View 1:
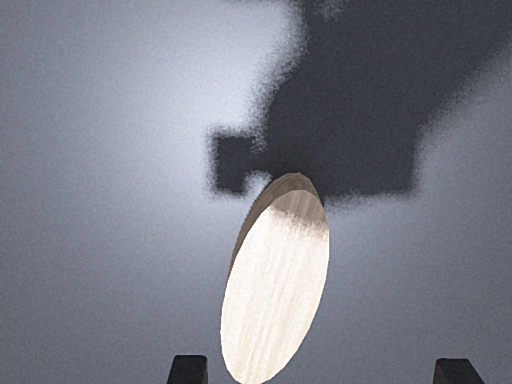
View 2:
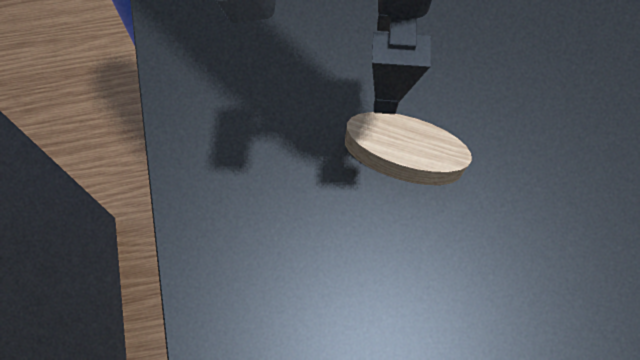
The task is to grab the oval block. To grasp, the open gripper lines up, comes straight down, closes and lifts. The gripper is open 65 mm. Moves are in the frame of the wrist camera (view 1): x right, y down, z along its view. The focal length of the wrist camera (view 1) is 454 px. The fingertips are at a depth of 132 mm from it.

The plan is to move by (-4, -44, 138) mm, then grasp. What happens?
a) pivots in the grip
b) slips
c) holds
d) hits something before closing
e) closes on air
c
